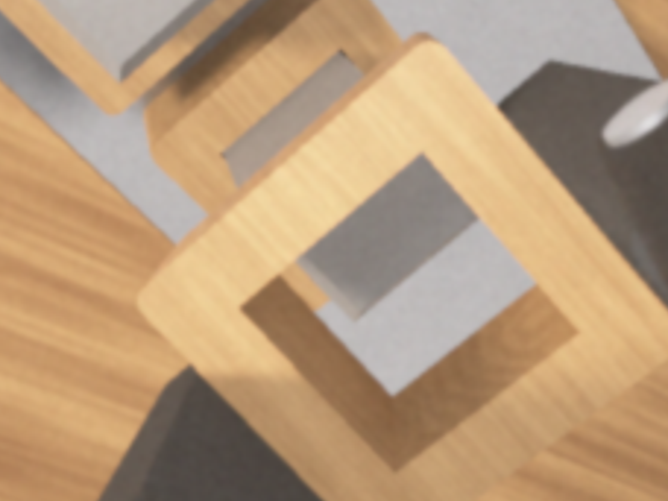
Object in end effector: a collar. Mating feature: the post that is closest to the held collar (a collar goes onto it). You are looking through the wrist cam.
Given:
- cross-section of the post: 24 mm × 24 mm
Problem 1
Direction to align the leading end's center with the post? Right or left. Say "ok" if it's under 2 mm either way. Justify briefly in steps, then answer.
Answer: Leading end at (403, 264), post at (372, 220)
Gap along the axis ≈ 13.7 mm
Pushed straight on, it lands at (373, 221)
Its miss has a component of 0.3 px right
Scale that way ≈ 7.11 px/mm
Offset = 0.3 / 7.11 = 0.0 mm
Answer: ok
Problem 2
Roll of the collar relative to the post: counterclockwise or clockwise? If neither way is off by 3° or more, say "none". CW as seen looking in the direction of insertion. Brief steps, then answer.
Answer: Across its leading end, its midline runs from (281, 365) to (535, 156)
Matched to the post, that would run from (277, 360) to (539, 161)
So it's rolled about 2° counterclockwise
Answer: none
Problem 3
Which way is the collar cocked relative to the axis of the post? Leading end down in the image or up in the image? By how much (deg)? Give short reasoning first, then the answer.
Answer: Leading end at (403, 264)
10 mm back along its center line: (405, 290)
If it were straight, that would be at (430, 303)
The difference has a component of 13.4 px up in the image
At about 7.77 px/mm, that's 13.4 / 7.77 = 1.7 mm
Its back end leans asin(1.7 / 10) = 10° that way, so its leading end points down in the image
Answer: Down, 10°
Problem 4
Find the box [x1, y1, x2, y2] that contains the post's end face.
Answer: [270, 120, 469, 312]
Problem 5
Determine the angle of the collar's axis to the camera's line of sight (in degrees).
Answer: 17°
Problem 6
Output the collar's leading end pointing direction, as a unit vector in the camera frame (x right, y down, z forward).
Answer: [0.05, -0.26, 0.96]
